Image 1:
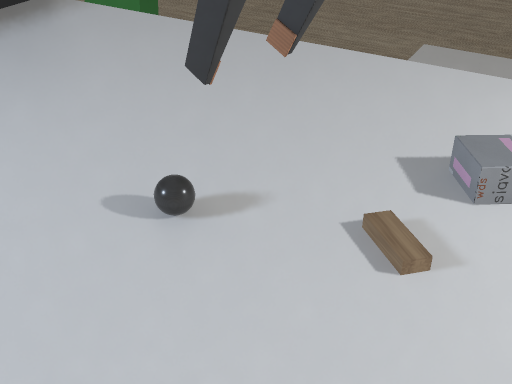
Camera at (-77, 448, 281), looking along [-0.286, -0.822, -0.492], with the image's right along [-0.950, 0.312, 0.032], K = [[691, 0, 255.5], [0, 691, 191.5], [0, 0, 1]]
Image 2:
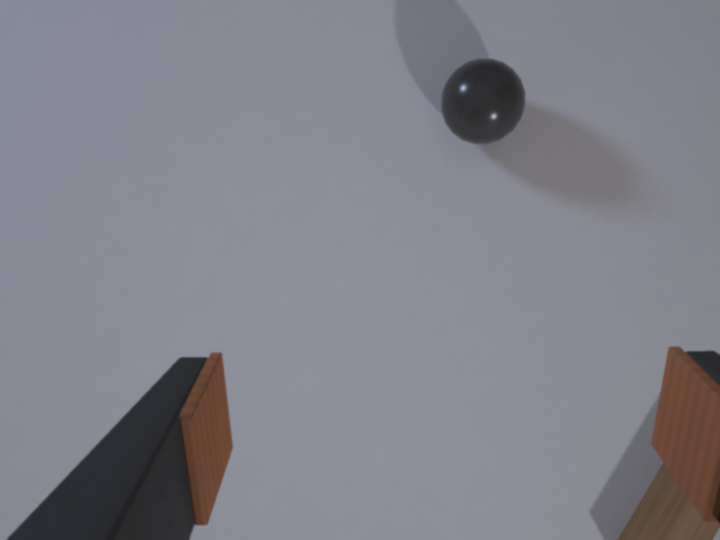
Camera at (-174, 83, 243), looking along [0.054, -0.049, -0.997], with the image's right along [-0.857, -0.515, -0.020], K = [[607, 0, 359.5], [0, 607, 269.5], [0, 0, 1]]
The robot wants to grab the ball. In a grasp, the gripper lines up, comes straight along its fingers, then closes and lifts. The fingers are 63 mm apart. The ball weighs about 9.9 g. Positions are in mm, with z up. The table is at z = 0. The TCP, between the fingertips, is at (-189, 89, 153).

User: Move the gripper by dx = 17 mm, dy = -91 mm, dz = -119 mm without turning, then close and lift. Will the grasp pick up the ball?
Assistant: No

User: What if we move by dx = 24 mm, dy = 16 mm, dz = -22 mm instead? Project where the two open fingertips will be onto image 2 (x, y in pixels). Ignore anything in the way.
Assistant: (102, 389) and (443, 385)

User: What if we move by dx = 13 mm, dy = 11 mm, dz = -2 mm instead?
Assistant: (124, 416) and (541, 411)
